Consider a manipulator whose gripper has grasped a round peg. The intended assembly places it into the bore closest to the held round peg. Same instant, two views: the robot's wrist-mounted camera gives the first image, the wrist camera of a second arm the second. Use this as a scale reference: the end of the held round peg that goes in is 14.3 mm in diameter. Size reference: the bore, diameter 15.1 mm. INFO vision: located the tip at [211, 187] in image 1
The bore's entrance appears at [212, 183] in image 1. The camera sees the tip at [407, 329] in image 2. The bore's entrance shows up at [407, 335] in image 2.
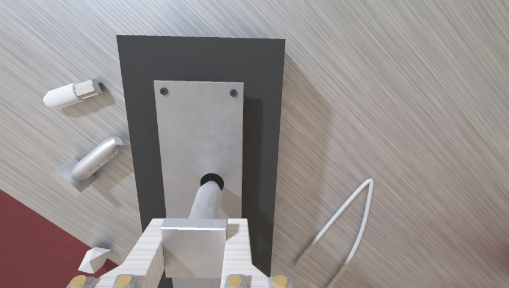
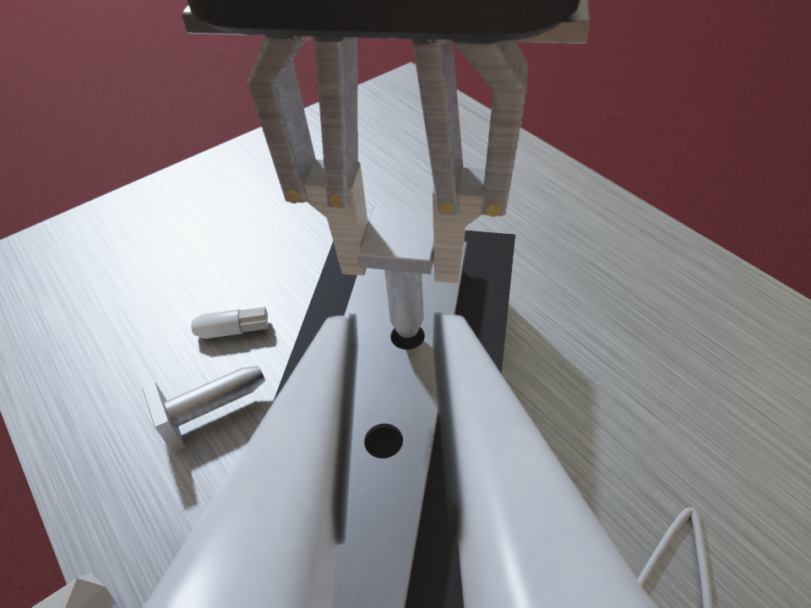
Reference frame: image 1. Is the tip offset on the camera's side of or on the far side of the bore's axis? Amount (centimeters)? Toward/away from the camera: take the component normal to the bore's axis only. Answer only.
0.01 cm to the camera's side
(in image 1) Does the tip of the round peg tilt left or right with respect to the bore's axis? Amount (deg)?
0 degrees
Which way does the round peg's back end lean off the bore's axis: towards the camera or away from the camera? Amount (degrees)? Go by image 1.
0 degrees
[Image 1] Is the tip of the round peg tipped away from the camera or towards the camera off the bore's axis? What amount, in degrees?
0 degrees
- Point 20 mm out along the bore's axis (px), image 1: [207, 201]
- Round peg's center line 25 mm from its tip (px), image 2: [404, 290]
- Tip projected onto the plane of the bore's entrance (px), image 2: [408, 335]
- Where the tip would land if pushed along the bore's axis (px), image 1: [212, 183]
